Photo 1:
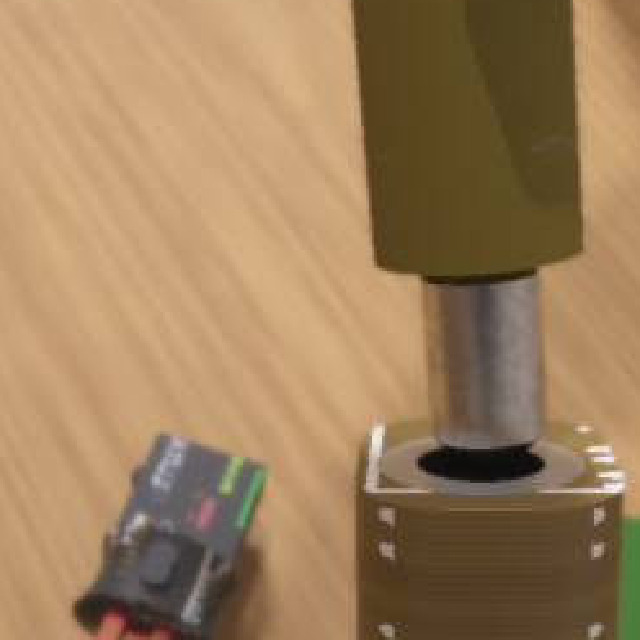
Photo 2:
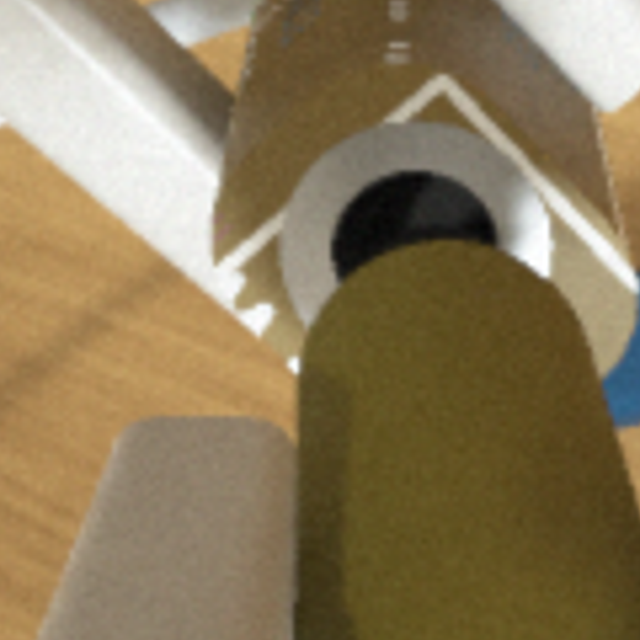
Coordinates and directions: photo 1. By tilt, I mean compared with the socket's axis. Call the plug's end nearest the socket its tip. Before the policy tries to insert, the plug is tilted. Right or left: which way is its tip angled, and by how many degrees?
Right, 4.3 degrees

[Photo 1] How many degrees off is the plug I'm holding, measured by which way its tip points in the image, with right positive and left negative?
4.3°

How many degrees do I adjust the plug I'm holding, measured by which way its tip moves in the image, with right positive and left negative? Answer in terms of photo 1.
-4.3°

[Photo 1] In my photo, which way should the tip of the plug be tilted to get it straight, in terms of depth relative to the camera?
Toward the camera

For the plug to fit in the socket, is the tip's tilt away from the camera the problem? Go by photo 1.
Yes

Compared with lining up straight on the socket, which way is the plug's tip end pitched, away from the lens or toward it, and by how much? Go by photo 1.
Away from the lens, 2.2°

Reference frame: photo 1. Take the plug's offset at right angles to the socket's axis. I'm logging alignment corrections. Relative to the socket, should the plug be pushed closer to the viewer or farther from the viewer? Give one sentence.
It should be pushed closer to the viewer.

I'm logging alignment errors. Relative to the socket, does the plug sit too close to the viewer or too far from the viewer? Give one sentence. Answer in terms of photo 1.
It sits too far from the viewer.

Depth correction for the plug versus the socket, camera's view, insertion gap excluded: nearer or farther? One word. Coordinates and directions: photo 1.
nearer

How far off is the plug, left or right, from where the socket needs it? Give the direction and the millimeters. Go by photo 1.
0.7 mm right
